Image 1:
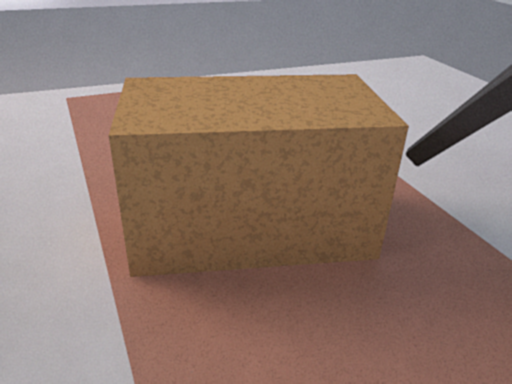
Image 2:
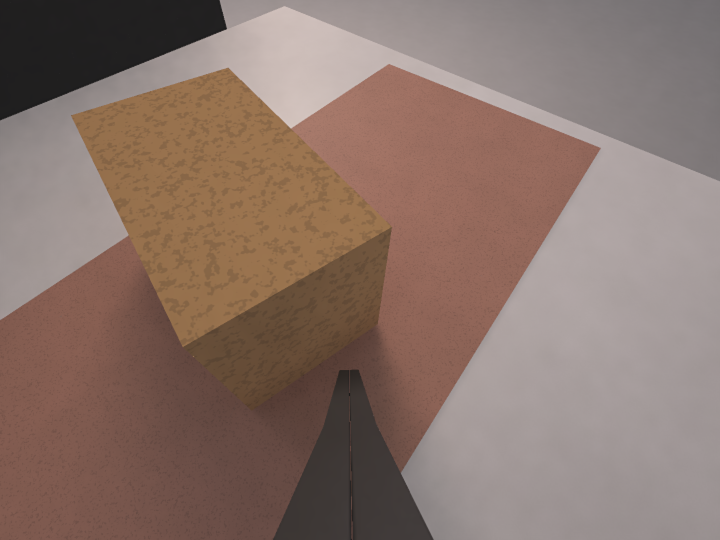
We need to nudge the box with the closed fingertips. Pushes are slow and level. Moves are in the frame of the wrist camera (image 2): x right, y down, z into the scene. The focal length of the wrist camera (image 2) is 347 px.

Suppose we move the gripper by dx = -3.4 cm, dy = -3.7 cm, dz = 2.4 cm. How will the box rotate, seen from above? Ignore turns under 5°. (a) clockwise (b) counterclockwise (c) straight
c

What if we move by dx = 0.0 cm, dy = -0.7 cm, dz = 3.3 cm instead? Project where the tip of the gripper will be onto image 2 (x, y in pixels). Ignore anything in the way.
(351, 349)

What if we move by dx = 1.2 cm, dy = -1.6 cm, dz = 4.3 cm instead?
(373, 330)

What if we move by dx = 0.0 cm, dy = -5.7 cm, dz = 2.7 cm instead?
(350, 257)
